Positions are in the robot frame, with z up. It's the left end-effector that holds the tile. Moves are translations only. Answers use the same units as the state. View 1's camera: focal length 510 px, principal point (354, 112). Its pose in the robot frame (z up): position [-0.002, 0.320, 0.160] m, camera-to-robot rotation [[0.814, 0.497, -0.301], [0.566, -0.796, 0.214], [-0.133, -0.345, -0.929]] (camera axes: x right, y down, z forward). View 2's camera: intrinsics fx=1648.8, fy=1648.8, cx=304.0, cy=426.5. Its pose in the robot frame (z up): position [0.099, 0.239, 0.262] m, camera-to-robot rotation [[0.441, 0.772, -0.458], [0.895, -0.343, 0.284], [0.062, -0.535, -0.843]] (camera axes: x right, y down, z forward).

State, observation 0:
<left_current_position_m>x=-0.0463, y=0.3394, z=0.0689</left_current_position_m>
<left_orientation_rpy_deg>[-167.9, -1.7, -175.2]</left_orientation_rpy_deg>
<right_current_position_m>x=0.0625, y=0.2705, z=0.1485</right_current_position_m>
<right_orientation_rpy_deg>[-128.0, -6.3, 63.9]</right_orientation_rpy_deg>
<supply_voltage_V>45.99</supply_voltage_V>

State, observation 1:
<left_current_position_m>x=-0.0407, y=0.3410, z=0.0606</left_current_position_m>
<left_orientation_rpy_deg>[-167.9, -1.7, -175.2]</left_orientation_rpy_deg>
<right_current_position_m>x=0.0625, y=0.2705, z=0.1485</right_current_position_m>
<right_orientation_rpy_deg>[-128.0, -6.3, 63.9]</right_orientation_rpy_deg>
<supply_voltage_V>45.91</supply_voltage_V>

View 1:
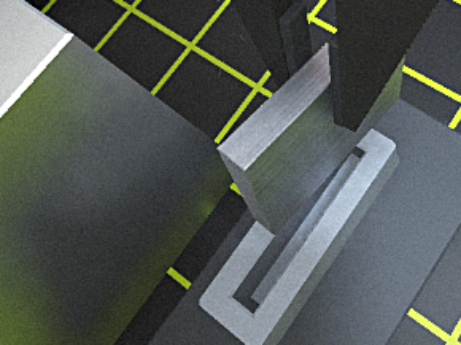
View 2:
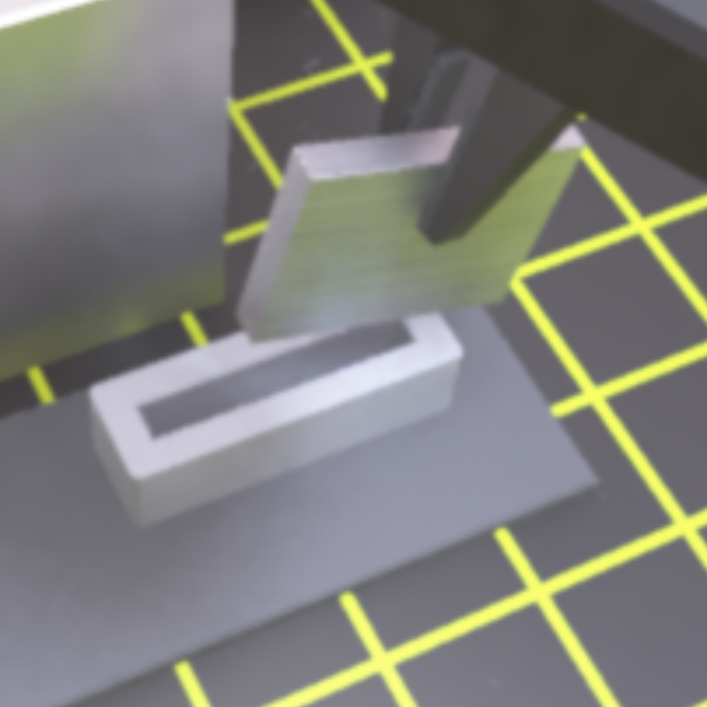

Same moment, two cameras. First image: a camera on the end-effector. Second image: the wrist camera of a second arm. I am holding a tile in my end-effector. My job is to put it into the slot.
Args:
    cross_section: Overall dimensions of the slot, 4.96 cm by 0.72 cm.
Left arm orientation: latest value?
[-167.9, -1.7, -175.2]

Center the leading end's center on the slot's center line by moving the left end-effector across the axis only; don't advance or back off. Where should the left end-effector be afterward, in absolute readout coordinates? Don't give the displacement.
x=-0.0392, y=0.3228, z=0.0606

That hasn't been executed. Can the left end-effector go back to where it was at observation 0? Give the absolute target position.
x=-0.0463, y=0.3394, z=0.0689

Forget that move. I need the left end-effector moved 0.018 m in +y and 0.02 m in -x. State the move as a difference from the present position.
x=-0.0200, y=0.0180, z=0.0000
